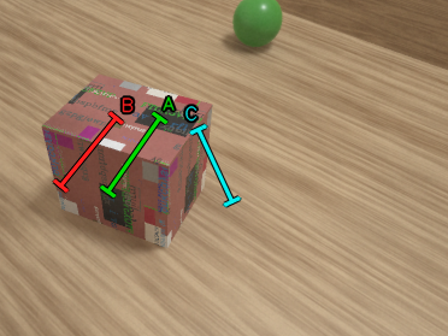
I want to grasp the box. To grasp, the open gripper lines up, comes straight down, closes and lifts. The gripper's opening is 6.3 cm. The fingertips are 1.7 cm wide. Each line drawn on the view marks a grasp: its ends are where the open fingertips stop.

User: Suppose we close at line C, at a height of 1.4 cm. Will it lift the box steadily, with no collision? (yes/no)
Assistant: no
